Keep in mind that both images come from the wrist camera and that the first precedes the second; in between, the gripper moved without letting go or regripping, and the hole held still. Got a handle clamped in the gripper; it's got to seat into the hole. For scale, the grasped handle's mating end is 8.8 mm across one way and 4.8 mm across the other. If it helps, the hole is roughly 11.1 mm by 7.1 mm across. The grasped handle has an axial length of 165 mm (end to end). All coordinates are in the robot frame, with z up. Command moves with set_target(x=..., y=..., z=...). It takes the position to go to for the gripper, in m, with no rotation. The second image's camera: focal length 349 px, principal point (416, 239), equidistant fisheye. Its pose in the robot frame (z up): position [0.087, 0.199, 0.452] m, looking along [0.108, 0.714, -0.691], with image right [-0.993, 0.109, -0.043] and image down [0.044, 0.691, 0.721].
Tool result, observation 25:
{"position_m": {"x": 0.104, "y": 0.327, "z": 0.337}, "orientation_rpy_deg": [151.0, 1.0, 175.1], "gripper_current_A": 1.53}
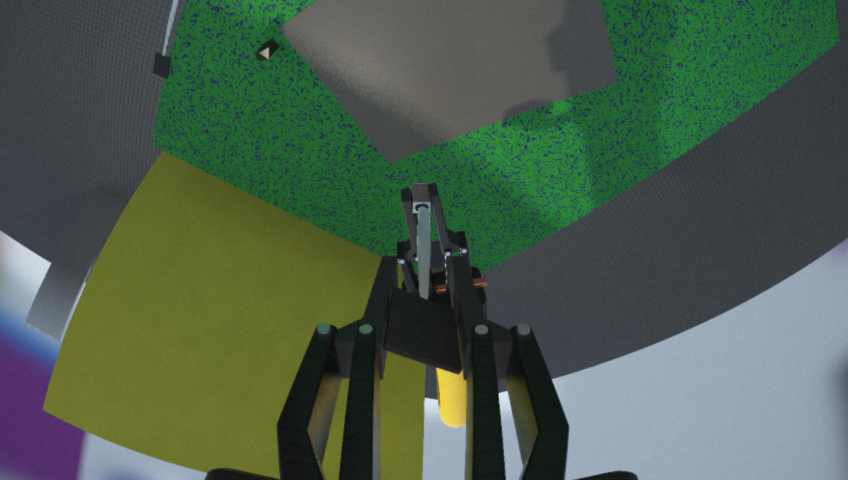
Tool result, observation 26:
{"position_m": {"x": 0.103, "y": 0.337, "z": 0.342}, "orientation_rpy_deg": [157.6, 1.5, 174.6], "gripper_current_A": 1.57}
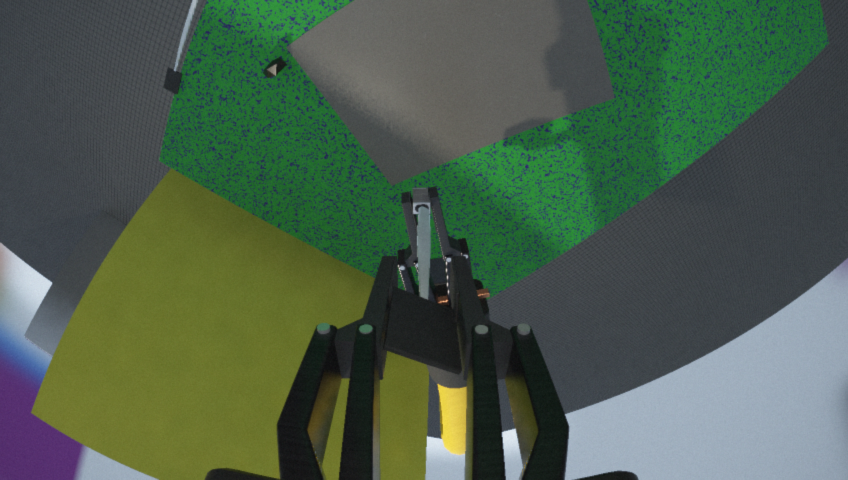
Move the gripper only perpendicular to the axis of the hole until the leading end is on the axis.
set_target(x=0.105, y=0.338, z=0.343)

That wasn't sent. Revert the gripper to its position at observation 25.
set_target(x=0.104, y=0.327, z=0.337)
